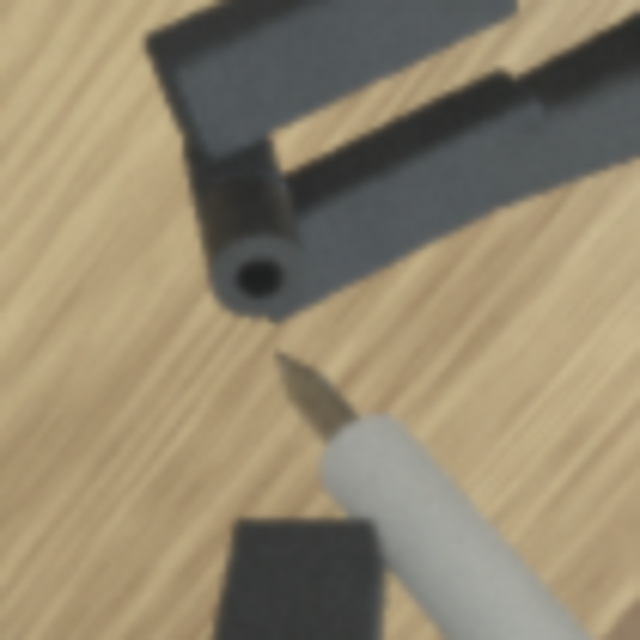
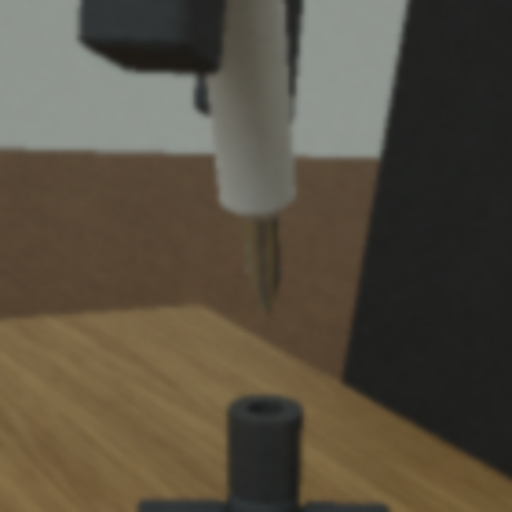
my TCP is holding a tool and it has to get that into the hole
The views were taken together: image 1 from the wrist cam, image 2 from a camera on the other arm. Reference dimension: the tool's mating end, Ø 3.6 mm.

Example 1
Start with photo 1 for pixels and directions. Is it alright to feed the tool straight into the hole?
No. Tilt the tool's rear end 18° left and 3° toward the camera, pivoting on its tip. Then slide it straight in.
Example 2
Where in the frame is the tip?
(276, 352)
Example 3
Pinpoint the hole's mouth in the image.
(259, 278)
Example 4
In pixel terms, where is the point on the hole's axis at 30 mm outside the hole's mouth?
(316, 508)
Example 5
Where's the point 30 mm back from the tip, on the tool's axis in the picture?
(467, 579)
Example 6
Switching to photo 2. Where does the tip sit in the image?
(268, 315)
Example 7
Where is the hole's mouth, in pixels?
(265, 408)
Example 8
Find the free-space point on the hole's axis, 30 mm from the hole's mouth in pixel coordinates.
(269, 140)
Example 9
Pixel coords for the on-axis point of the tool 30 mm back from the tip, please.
(245, 48)
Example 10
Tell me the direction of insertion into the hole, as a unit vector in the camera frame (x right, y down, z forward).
[-0.01, 0.93, 0.37]
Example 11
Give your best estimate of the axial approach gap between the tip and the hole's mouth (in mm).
11 mm
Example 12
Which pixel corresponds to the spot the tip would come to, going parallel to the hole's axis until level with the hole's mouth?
(266, 407)
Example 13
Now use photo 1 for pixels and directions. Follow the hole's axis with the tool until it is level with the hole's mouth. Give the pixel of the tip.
(258, 277)
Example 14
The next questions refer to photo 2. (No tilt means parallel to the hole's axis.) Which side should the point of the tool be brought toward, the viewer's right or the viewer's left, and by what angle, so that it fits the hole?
The viewer's left, 5°
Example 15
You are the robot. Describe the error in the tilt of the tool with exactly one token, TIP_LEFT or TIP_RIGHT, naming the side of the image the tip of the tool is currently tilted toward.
TIP_RIGHT
